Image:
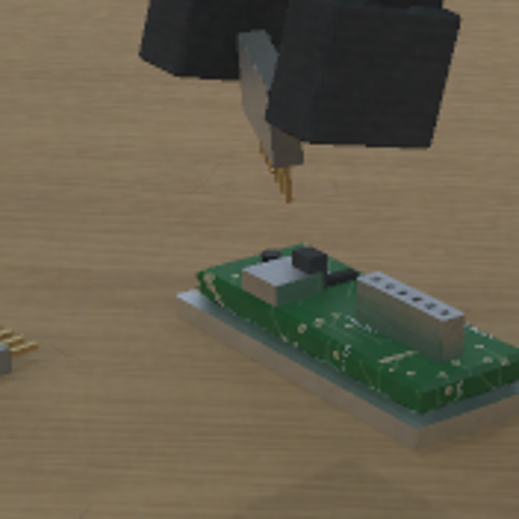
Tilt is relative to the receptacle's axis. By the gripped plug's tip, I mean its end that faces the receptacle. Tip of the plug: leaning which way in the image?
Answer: Right
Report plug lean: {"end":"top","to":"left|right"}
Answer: {"end":"top","to":"left"}
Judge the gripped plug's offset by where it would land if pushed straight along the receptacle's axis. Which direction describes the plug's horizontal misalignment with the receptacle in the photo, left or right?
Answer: Left
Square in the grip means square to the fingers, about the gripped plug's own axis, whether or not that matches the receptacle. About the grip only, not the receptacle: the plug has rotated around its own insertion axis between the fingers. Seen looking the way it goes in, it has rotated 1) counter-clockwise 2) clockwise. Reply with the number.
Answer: 2
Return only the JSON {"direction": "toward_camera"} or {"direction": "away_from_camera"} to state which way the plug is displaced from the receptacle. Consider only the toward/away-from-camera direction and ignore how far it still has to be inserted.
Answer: {"direction": "toward_camera"}
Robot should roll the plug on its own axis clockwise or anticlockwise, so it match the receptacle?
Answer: anticlockwise
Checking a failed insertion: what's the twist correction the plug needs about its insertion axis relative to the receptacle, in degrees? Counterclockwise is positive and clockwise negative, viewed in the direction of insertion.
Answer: 24°
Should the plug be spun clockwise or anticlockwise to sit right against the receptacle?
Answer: anticlockwise
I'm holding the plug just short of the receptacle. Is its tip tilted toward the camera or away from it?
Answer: Away from the camera.
